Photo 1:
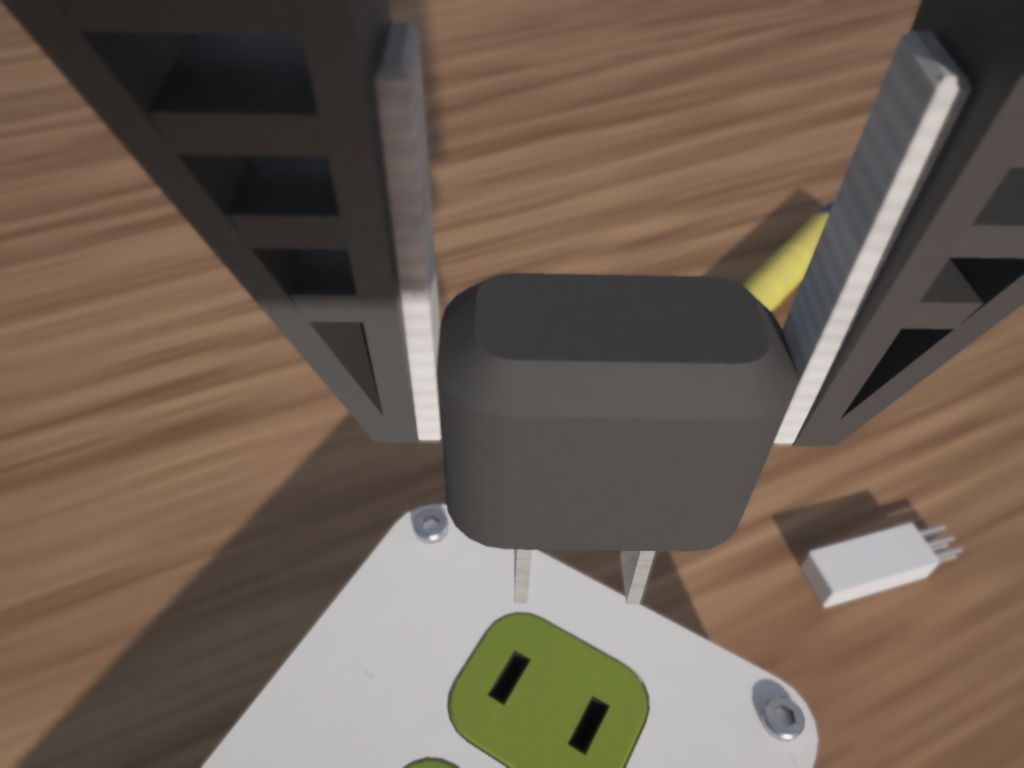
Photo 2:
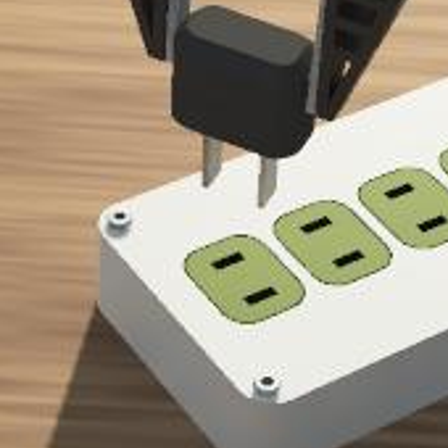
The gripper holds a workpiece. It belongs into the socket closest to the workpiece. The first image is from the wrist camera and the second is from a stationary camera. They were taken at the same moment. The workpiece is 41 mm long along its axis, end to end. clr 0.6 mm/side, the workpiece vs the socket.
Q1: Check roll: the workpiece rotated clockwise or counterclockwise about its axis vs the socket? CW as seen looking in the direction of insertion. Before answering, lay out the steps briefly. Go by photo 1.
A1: Across its bottom, its midline runs from (513, 579) to (635, 581)
Matched to the socket, that would run from (522, 552) to (630, 609)
So it's rolled about 31° counterclockwise
Answer: counterclockwise
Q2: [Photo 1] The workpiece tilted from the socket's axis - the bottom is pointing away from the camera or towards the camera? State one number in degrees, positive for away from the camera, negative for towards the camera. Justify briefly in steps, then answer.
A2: If it were straight, the workpiece would be seen about 27° from end-on
It's seen about 30° from end-on
Its back end leans 30 - 27 = 3° away from the camera, so its bottom points towards the camera
Answer: -3
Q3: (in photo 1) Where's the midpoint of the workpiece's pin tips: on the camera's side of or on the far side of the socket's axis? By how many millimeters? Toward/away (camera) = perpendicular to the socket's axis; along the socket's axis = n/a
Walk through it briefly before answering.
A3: Photo 1: bottom at (574, 580), socket at (548, 700)
Photo 2: bottom at (238, 189), socket at (244, 278)
Let g be the gap along the axis, d the offset away from photo 1's camera, and s the offset to the right in photo 1
s ≈ 0.7 mm
In photo 1 it looks 13.3 mm out along the axis: 0.33 g + 0.94 d - 0.01 s = 13.3
In photo 2 it looks 18.1 mm out along the axis: 0.73 g - 0.58 d + 0.38 s = 18.1
Solving: g = 27.9 mm, d = 4.4 mm
Answer: far side, 4.4 mm
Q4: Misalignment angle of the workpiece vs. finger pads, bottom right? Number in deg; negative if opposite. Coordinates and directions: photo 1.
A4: 0
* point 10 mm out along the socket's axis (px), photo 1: (552, 673)
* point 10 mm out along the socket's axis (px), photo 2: (247, 244)
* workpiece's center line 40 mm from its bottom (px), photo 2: (247, 37)
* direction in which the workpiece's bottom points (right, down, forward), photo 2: [-0.07, 0.62, 0.78]
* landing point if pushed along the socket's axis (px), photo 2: (229, 287)
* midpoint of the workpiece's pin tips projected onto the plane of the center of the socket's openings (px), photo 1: (558, 671)
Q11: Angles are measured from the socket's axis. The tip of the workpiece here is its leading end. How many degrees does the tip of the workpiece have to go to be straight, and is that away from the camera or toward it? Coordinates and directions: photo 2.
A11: 3°, toward the camera
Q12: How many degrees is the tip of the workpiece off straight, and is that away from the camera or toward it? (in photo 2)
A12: 3°, away from the camera
